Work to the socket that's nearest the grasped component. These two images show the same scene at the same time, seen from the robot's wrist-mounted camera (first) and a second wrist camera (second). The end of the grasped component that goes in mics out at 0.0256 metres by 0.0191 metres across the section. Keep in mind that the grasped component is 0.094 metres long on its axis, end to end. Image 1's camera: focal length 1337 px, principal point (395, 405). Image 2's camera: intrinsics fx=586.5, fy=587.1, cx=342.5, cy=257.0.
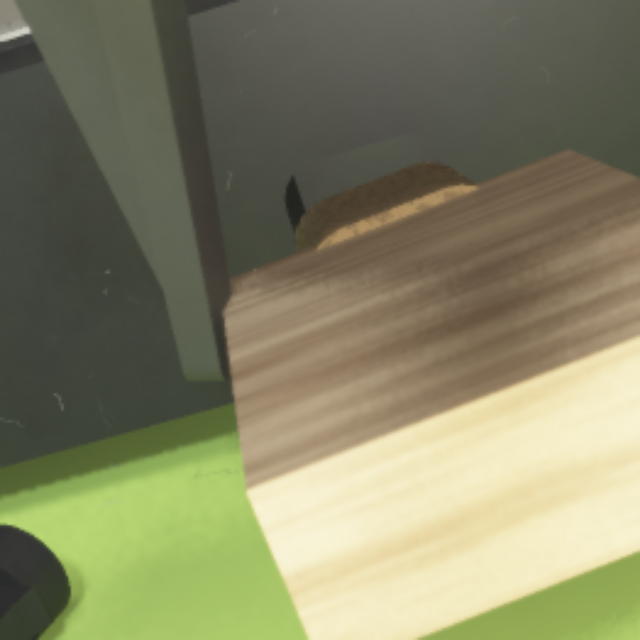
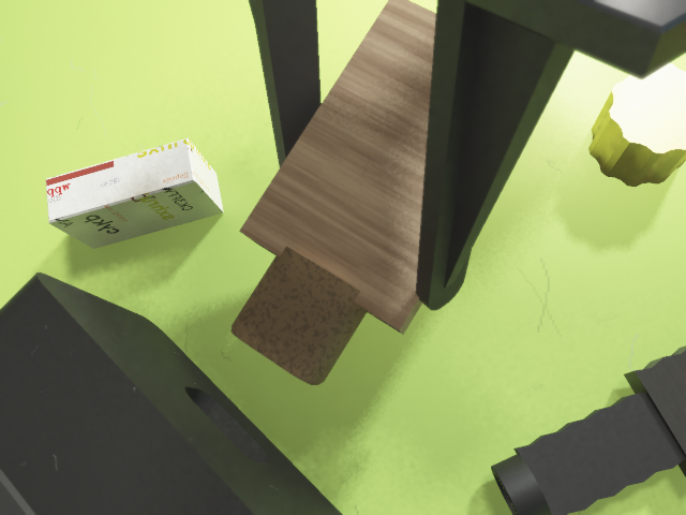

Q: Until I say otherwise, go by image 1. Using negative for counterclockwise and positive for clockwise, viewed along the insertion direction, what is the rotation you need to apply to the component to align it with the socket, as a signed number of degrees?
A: +2.7°

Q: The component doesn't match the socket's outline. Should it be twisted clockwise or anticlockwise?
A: clockwise

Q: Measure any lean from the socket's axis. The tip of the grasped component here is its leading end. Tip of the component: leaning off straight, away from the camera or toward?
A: Away

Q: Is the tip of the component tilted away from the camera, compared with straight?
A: Yes

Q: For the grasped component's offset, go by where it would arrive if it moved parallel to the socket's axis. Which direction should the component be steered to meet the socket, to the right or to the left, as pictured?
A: It should be steered to the left.

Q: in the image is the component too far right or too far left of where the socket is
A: too far right

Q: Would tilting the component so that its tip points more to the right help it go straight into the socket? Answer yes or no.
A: yes

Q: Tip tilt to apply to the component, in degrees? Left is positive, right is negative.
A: -7.5°

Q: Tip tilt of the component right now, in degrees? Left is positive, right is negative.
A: +7.5°

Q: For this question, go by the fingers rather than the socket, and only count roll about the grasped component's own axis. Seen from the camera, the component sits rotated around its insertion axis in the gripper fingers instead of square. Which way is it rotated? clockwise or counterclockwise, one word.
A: counterclockwise
